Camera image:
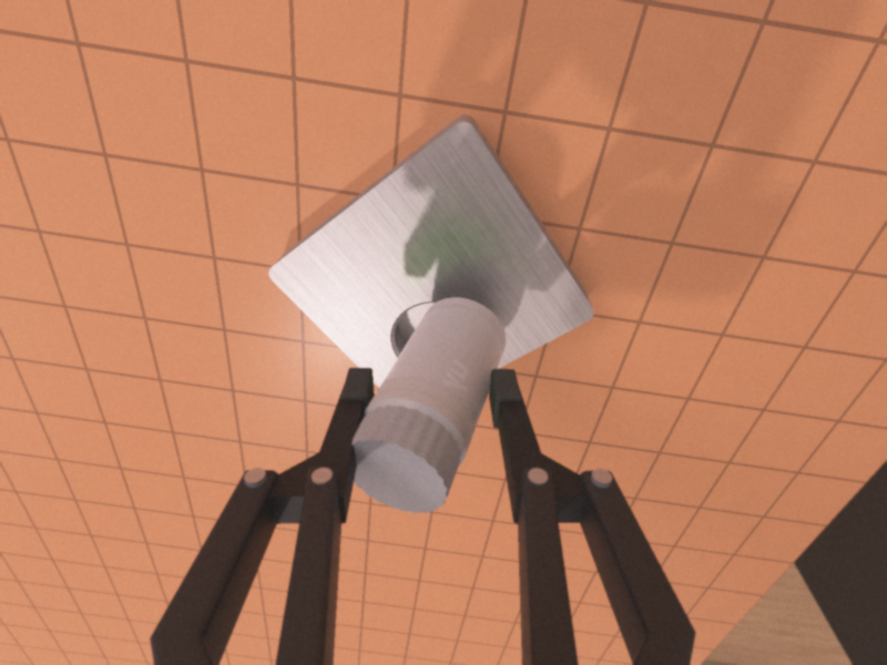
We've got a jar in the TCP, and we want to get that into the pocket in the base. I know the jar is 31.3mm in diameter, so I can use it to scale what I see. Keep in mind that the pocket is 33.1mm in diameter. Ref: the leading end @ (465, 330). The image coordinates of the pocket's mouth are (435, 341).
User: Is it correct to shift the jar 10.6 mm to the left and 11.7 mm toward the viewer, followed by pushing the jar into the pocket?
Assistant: No. That move goes the wrong way. Tilt the jar's tail end 14° to the right and 7° toward the viewer, pivoting on its leading end. Shift the jar 10.6 mm to the left and 11.7 mm away from the viewer. Then push it straight in.
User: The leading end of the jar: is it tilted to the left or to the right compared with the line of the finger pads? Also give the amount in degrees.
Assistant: Right, 19°
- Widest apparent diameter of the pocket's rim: 84 px
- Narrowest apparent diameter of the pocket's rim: 69 px
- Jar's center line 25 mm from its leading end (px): (443, 376)
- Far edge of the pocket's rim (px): (432, 374)
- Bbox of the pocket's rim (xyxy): [393, 304, 477, 375]
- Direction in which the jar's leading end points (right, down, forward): [0.31, -0.59, 0.75]
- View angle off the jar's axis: 41°
